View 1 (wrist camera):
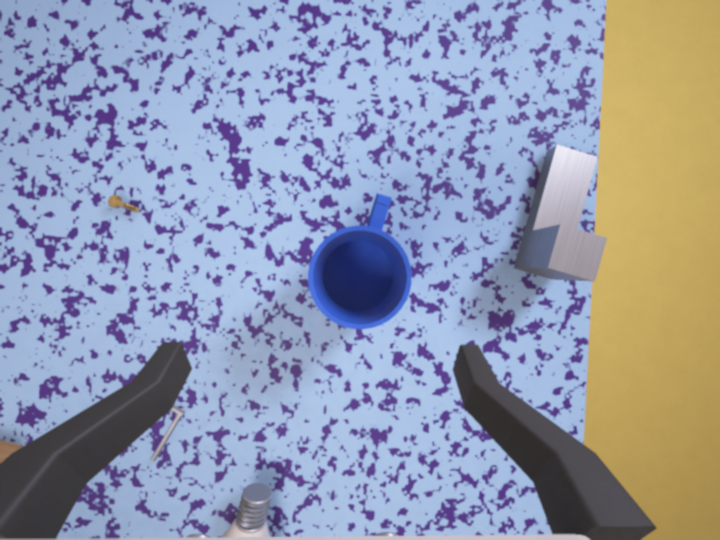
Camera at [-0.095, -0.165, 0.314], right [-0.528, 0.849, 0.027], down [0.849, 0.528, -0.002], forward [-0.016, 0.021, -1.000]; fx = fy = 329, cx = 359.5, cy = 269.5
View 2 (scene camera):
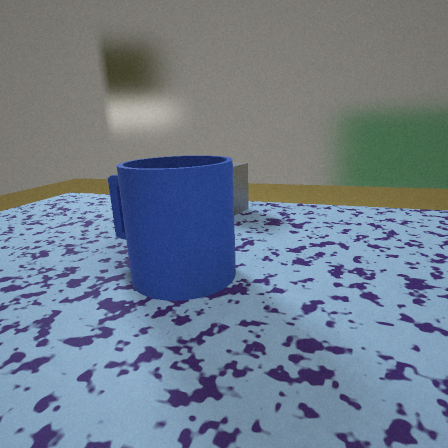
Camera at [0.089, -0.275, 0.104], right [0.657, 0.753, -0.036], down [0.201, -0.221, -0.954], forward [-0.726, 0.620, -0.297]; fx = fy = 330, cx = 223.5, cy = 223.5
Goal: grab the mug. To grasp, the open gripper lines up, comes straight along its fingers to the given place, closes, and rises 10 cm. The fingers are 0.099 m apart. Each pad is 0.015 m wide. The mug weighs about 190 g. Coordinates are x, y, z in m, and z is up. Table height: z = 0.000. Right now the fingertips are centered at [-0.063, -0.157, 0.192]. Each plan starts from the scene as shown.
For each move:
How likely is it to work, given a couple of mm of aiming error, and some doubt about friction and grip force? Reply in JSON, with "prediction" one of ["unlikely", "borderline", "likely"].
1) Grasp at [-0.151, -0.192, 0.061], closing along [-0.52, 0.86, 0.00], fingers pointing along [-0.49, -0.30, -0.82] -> {"prediction": "likely"}
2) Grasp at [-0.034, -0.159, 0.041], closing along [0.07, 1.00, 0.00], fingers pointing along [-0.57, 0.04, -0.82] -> {"prediction": "unlikely"}
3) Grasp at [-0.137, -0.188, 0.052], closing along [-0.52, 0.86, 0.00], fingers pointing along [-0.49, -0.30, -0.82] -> {"prediction": "likely"}
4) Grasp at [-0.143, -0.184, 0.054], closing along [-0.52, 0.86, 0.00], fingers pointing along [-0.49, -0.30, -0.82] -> {"prediction": "likely"}
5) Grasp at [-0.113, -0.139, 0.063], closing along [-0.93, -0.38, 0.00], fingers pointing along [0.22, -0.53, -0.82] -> {"prediction": "borderline"}
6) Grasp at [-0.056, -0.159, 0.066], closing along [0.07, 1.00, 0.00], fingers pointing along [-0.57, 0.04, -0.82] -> {"prediction": "unlikely"}
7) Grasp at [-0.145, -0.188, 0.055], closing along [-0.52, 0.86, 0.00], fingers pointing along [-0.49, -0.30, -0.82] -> {"prediction": "likely"}
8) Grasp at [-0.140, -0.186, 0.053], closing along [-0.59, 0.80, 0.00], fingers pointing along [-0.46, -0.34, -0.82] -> {"prediction": "likely"}
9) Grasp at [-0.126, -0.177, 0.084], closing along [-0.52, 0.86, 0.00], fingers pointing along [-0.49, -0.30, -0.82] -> {"prediction": "unlikely"}
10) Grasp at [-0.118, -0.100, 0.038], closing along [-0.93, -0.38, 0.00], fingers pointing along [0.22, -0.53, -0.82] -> {"prediction": "unlikely"}
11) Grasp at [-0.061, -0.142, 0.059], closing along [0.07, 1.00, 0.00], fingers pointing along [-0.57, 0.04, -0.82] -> {"prediction": "unlikely"}
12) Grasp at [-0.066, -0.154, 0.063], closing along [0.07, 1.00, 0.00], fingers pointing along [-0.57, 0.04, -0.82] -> {"prediction": "unlikely"}
